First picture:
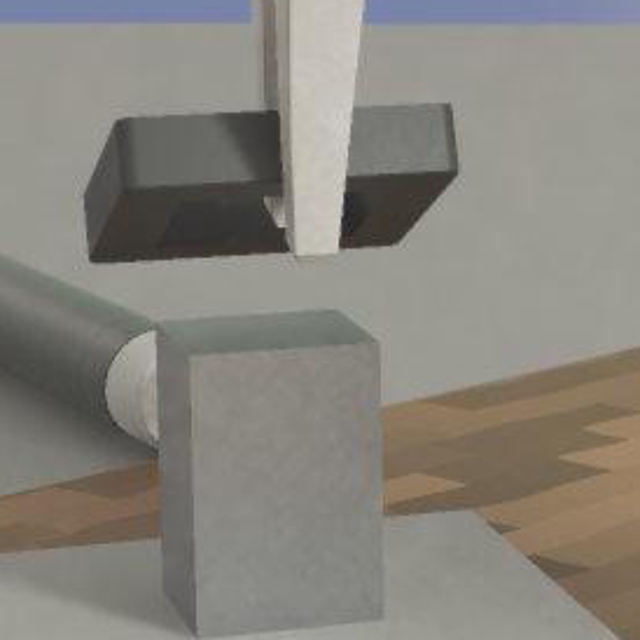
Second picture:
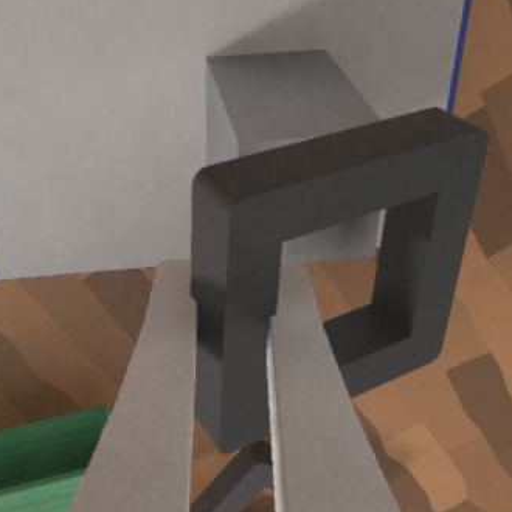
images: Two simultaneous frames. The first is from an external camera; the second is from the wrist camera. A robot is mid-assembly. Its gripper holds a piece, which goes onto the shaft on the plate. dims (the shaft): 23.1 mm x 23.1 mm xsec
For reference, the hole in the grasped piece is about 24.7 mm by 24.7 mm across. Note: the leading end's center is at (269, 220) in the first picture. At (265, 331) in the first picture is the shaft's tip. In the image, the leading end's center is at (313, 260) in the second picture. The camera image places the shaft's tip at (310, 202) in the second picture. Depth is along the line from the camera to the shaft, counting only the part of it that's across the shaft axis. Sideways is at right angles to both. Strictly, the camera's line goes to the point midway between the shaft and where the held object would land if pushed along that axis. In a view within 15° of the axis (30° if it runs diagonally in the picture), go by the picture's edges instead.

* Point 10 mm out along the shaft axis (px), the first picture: (263, 251)
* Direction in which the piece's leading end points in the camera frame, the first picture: [0.13, 0.97, -0.20]
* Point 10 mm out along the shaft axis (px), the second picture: (328, 239)
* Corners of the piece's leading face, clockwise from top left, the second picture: (190, 168), (442, 103), (400, 325), (187, 414)
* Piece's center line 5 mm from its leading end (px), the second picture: (336, 280)
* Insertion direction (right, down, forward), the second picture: [-0.11, -0.48, 0.87]
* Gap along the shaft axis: 14.5 mm
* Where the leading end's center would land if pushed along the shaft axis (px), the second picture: (289, 204)
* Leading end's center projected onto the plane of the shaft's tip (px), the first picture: (272, 336)
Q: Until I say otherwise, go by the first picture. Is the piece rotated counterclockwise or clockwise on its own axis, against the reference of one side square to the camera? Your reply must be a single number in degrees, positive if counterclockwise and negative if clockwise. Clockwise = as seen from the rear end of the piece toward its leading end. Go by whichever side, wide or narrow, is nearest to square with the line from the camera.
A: 10
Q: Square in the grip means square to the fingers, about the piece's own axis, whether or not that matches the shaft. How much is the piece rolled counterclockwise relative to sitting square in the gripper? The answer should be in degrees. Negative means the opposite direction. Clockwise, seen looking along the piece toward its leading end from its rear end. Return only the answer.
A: 0
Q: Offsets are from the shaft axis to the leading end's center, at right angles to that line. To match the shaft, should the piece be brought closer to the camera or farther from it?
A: Farther
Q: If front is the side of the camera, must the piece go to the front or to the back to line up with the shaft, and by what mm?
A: To the back, 3.3 mm.
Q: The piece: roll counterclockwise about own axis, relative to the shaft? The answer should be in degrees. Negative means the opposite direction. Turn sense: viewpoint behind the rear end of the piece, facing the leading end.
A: -2
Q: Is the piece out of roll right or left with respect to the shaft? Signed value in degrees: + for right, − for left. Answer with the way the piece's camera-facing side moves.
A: -2
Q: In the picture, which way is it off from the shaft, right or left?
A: right
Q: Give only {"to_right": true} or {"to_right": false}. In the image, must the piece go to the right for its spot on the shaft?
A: {"to_right": false}
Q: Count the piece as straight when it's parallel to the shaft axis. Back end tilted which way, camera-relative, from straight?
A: Away from the camera.
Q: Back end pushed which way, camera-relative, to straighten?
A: Toward the camera.
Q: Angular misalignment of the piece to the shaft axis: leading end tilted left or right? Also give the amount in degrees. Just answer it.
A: Right, 4°
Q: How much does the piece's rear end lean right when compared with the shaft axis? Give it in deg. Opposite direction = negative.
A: -4
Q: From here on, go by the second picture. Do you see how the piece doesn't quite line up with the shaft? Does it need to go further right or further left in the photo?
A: It needs to go further right.
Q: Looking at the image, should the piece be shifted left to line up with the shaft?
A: No
